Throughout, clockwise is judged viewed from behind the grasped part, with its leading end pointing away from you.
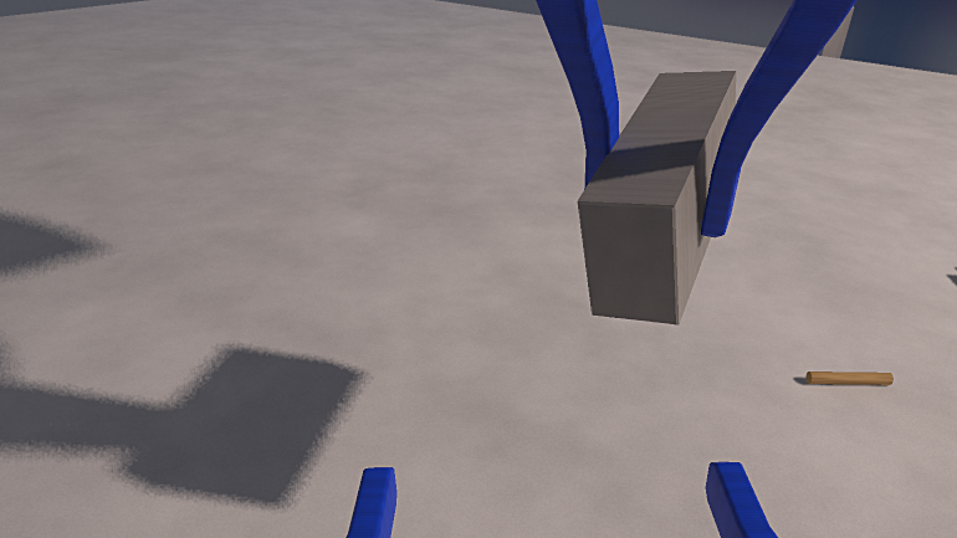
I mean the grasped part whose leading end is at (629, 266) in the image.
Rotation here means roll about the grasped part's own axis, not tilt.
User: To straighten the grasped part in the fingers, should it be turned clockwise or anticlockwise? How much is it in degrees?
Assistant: Anticlockwise, 9°
